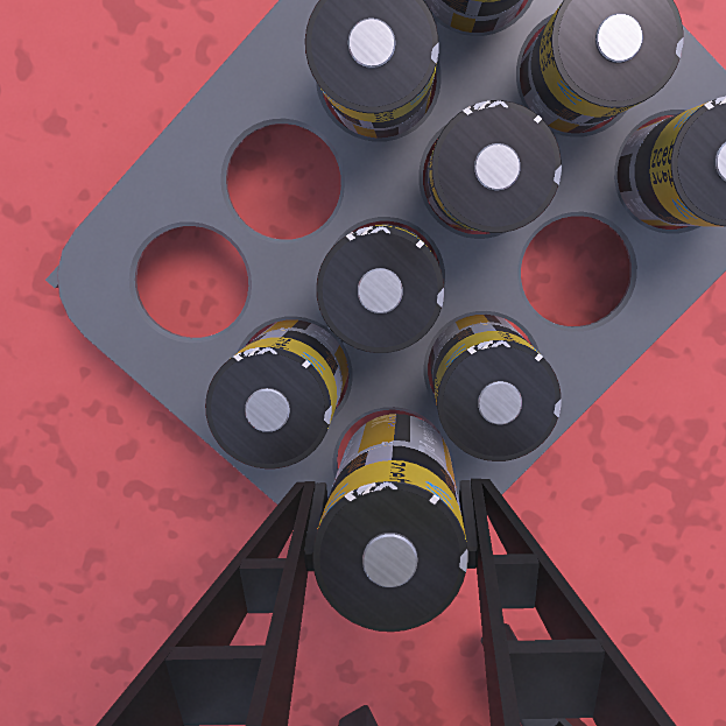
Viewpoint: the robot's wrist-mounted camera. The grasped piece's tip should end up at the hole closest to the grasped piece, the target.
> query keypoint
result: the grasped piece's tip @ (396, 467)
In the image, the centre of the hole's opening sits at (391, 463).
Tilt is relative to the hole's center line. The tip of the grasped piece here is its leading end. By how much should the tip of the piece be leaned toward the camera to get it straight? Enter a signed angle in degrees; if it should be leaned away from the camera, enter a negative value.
3.2°

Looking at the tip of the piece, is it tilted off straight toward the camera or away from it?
Away

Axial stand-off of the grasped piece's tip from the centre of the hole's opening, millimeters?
11.7 mm

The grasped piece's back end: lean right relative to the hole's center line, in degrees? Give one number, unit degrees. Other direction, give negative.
-0.7

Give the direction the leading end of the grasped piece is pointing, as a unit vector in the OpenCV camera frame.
[-0.01, -0.07, 1.00]

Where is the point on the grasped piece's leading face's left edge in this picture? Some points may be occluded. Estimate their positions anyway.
(342, 464)

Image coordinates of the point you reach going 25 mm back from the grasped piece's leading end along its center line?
(394, 504)

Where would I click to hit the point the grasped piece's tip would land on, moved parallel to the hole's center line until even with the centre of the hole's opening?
(397, 450)

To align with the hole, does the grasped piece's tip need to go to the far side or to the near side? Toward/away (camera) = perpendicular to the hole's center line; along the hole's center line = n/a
far side

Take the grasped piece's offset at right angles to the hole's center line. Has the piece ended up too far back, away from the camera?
No

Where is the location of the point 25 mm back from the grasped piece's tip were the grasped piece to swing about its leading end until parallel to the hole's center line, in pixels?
(395, 511)

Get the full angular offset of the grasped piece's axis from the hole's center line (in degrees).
3.2
